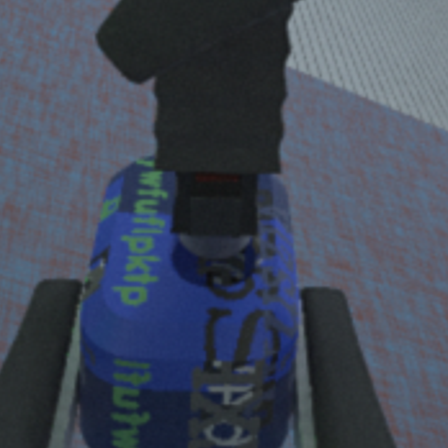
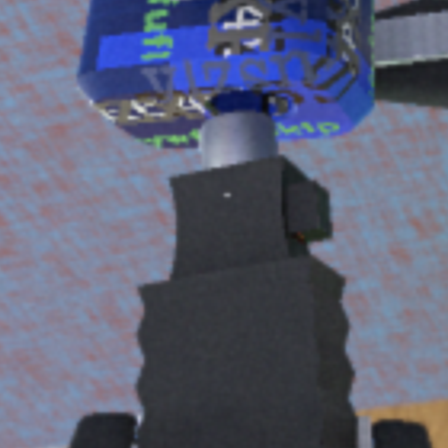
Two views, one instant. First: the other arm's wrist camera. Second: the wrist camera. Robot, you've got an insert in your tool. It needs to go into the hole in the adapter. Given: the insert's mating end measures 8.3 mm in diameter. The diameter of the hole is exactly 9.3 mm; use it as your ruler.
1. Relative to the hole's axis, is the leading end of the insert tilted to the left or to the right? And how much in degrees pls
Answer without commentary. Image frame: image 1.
Right, 0.9 deg
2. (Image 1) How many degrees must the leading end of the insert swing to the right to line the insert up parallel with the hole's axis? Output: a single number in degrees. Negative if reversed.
-0.9
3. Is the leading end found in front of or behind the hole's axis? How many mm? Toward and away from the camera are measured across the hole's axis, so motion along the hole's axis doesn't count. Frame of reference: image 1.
Behind, 1 mm
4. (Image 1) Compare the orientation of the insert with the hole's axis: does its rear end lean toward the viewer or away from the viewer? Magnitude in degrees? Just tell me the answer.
Toward, 6.8 deg
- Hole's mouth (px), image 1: (214, 252)
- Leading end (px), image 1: (214, 229)
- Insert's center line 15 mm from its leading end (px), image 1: (219, 119)
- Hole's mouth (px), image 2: (251, 107)
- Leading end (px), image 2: (238, 124)
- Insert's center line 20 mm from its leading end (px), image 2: (246, 320)
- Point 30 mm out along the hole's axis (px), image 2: (228, 415)
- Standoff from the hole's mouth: 2 mm
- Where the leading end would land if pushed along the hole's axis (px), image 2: (239, 108)
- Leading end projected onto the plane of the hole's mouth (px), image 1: (214, 244)
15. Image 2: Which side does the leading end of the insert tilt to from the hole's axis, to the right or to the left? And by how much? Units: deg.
Left, 6.7 deg
